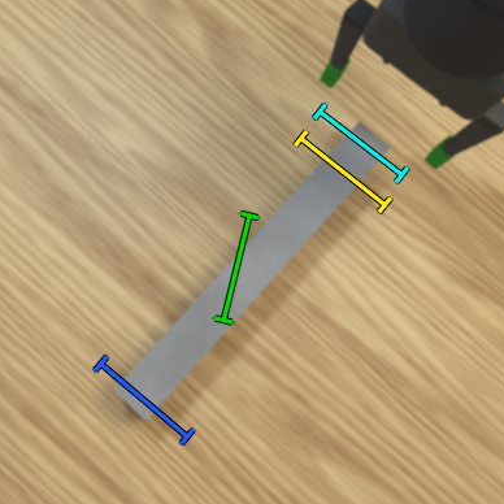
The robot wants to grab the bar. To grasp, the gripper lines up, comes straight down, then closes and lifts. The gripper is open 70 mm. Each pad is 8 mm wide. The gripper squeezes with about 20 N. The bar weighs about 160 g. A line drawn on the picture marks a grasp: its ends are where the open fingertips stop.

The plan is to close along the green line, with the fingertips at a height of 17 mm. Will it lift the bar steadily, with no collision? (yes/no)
no
